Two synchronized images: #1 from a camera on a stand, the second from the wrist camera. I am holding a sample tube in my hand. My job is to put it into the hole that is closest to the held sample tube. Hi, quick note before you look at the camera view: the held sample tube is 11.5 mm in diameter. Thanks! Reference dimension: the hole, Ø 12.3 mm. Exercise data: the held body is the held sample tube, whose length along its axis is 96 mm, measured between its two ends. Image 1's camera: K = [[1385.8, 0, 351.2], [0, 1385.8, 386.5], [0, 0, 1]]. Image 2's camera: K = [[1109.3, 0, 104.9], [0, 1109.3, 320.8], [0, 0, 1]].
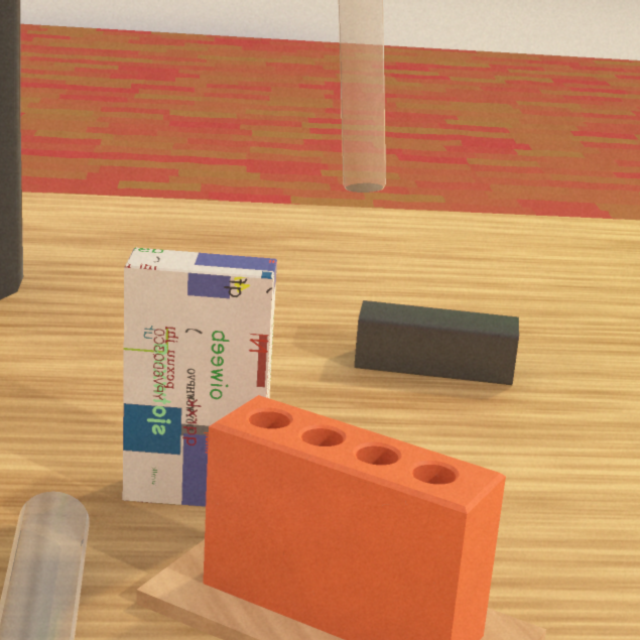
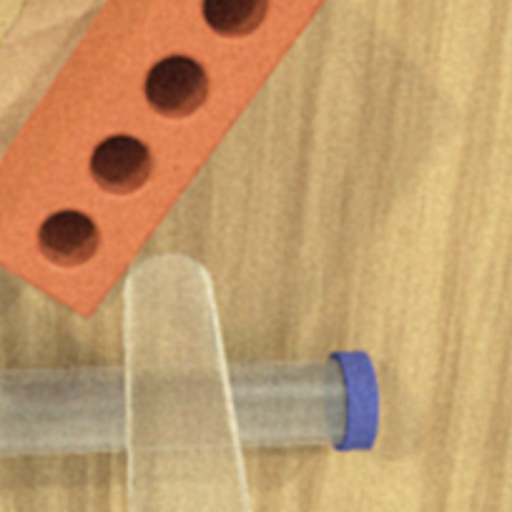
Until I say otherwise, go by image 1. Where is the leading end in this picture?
[364, 187]
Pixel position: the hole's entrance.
[322, 435]
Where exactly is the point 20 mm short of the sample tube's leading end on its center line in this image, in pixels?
[363, 113]
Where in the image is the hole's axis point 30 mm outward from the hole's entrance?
[329, 341]
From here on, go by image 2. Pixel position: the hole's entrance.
[121, 166]
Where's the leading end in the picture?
[167, 289]
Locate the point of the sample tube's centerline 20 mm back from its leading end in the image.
[175, 372]
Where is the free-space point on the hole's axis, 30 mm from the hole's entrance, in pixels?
[133, 218]
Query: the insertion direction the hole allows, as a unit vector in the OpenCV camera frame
[-0.06, -0.42, 0.91]
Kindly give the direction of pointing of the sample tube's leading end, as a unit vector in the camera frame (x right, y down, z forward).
[0.00, -0.50, 0.87]
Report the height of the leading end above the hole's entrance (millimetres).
75.9
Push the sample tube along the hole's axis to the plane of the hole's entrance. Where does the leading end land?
[125, 135]
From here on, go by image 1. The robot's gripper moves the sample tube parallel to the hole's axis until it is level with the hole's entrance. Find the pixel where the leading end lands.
[343, 437]
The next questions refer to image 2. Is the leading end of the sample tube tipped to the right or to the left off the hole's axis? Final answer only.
Right
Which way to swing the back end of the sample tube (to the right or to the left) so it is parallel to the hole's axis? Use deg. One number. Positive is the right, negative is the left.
5
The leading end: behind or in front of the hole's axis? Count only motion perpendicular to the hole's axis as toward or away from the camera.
In front
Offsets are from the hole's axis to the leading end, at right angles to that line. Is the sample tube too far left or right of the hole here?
right
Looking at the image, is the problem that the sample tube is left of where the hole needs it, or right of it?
It's right of it.
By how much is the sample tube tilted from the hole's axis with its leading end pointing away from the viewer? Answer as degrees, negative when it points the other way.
-4
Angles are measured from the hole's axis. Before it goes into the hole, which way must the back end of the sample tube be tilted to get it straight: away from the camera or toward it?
The back end must be tilted 4° toward the camera.
